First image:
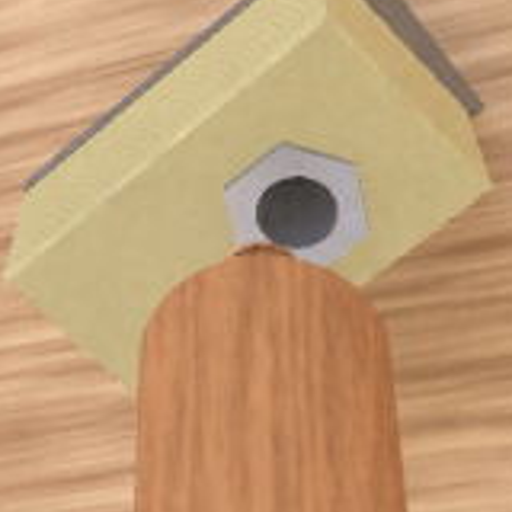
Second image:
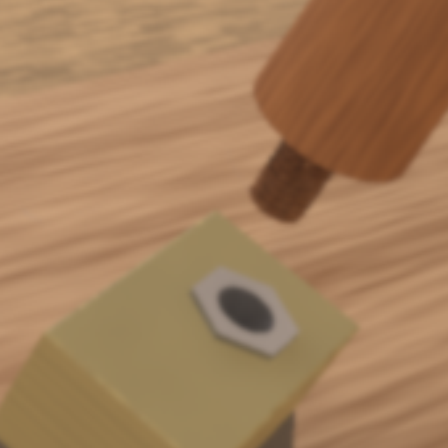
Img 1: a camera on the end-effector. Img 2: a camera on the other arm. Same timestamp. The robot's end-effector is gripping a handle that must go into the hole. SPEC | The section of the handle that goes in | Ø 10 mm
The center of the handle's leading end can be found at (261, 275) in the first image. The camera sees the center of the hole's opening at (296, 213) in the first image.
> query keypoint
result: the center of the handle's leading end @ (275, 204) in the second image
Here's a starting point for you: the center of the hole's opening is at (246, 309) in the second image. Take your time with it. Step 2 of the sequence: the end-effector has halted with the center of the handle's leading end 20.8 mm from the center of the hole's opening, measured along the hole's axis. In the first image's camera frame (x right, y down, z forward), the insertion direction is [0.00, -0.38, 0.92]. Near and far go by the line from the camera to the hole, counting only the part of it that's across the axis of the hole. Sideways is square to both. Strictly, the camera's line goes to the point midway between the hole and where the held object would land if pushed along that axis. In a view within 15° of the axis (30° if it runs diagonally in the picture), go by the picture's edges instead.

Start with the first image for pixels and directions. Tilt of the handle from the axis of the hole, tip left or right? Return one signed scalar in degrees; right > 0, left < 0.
0
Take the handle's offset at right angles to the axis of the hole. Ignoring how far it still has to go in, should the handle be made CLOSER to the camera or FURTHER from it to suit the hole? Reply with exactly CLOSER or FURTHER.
FURTHER
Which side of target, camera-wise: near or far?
Near.
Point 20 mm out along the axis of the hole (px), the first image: (304, 295)
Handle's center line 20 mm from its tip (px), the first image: (265, 376)
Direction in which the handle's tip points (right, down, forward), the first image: [0.00, -0.38, 0.92]
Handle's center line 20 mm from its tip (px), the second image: (339, 111)
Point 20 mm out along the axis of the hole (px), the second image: (305, 227)
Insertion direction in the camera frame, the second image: [-0.37, 0.69, 0.62]
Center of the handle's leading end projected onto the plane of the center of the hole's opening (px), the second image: (215, 290)
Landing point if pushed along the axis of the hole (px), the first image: (258, 190)
